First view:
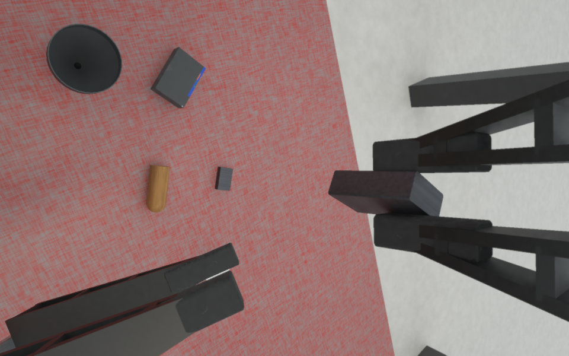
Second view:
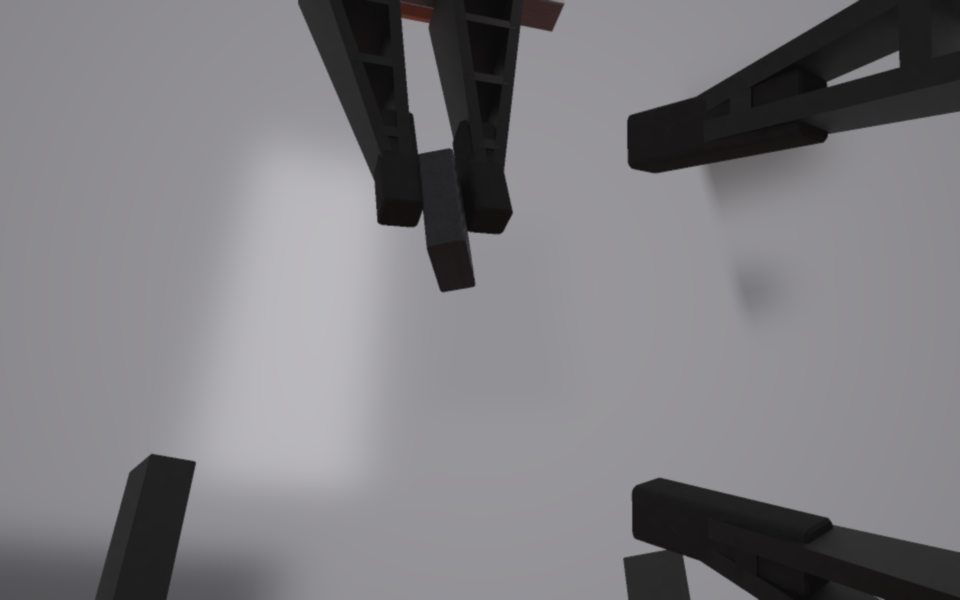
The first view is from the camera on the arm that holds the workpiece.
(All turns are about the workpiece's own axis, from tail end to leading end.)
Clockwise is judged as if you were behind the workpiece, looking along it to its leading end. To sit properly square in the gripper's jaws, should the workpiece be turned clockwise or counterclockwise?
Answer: Counterclockwise
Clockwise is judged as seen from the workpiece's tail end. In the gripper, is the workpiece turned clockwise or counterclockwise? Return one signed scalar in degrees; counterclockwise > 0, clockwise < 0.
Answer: -24
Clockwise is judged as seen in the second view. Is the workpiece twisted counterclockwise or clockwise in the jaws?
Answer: Counterclockwise
